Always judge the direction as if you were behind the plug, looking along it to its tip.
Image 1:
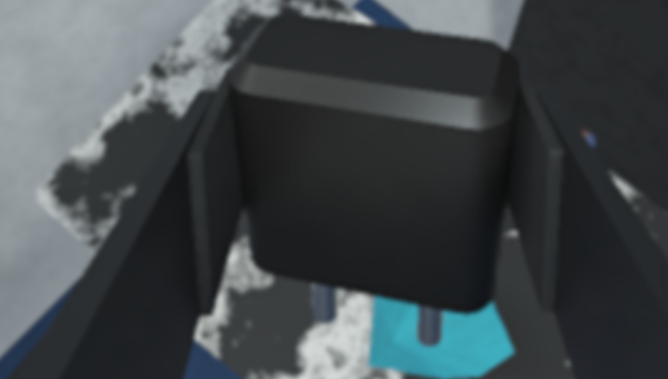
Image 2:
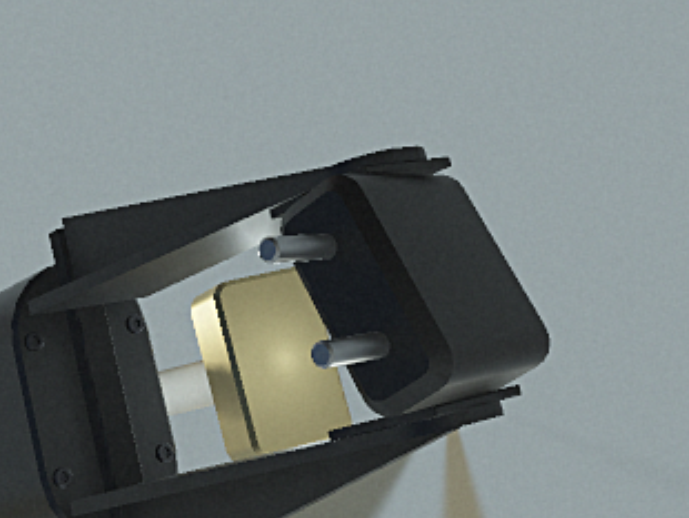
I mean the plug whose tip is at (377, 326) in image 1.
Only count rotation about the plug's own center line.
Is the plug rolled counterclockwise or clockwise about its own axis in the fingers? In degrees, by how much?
clockwise, 14.7°
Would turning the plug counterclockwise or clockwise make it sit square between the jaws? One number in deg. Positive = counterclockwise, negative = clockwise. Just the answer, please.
14.7
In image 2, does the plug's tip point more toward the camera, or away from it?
toward
